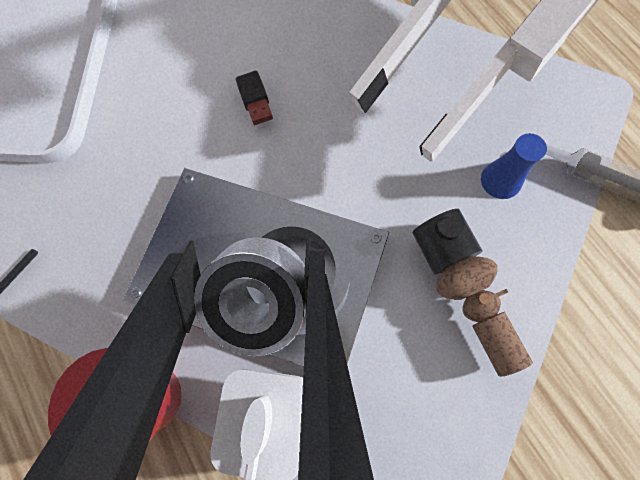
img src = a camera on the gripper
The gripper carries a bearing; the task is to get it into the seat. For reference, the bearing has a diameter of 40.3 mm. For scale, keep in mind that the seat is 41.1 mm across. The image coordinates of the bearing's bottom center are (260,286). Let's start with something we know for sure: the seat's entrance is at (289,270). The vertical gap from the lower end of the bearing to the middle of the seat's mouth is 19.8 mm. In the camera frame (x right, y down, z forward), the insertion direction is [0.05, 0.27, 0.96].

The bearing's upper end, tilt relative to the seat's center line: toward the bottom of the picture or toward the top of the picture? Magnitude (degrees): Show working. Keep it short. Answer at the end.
Bottom at (260,286)
10 mm back along its center line: (254,296)
If it were straight, that would be at (255,281)
The difference has a component of 14.0 px toward the bottom of the picture
At about 2.66 px/mm, that's 14.0 / 2.66 = 5.3 mm
Its upper end leans asin(5.3 / 10) = 32° that way, so its bottom points toward the top of the picture
So: 32° down

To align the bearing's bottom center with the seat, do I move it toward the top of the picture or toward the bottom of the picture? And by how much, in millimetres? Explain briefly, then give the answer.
Bottom at (260,286), seat at (289,270)
Gap along the axis ≈ 19.8 mm
Pushed straight in, it lands at (269,293)
Its miss has a component of 23.0 px toward the bottom of the picture
Scale that way ≈ 2.23 px/mm
Offset = 23.0 / 2.23 = 10.3 mm
So: 10.3 mm up
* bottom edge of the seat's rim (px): (288,316)
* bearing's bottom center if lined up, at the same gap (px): (283,260)
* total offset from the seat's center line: 13.6 mm
